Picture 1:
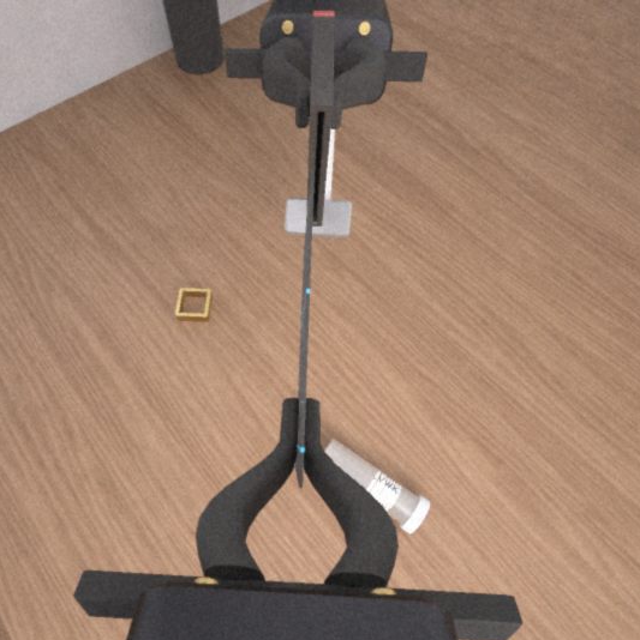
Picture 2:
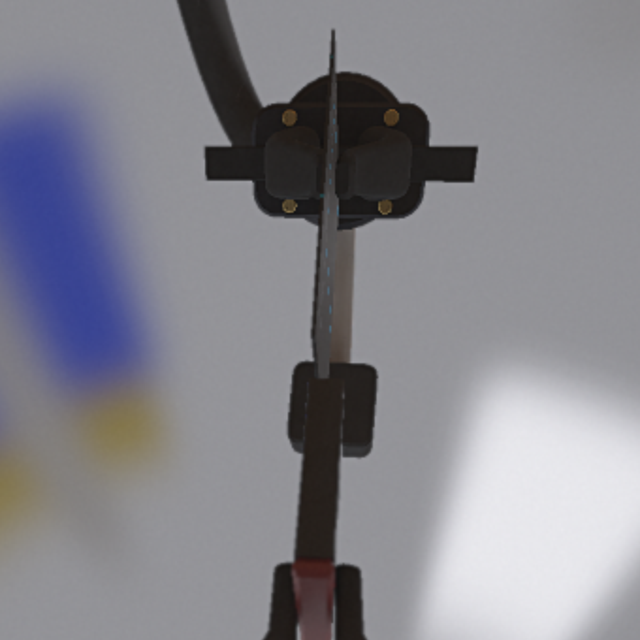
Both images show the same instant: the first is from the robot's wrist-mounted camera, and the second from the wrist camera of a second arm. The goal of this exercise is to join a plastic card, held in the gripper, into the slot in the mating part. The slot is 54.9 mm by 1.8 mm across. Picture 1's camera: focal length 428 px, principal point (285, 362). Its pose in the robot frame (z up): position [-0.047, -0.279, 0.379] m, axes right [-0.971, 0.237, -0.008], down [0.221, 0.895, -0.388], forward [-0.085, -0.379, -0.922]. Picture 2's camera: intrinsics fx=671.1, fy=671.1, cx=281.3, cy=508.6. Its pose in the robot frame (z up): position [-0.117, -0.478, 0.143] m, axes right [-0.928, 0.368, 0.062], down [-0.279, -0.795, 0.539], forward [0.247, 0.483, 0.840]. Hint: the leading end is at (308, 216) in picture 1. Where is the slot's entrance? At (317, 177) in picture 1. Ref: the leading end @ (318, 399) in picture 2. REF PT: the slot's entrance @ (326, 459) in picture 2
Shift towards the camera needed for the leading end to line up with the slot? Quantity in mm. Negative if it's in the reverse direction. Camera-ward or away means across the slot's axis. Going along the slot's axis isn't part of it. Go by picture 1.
-2.4
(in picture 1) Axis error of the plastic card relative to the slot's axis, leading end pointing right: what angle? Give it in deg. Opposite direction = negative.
0.4
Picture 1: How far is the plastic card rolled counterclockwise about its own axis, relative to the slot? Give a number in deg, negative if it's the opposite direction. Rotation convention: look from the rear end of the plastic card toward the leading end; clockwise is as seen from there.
-1.8
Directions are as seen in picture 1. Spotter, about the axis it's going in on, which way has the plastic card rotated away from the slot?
Clockwise
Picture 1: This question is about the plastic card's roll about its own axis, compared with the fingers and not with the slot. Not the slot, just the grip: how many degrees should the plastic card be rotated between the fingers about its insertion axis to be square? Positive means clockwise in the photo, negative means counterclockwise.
-1.8°
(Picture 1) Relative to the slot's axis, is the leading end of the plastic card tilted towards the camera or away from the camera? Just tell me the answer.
towards
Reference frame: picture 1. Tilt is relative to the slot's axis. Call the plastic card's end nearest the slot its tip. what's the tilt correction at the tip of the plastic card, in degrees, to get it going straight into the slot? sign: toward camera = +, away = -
-7.3°
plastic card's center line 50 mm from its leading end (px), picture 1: (302, 361)
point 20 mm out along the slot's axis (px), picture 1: (315, 225)
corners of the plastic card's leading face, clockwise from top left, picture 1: (311, 171), (314, 171), (306, 248), (303, 248)
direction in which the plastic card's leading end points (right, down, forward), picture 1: [0.04, -0.99, 0.15]
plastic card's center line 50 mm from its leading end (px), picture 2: (329, 229)
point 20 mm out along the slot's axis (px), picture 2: (330, 387)
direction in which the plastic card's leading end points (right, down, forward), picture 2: [-0.07, 0.95, -0.32]
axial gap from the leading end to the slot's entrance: 18.1 mm
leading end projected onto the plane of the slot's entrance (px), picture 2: (313, 464)
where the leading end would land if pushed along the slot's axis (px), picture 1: (309, 172)
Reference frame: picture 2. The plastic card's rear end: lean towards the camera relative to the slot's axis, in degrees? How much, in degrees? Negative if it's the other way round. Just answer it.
7.3
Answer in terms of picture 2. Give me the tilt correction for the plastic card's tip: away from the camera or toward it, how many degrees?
Toward the camera, 7.3°
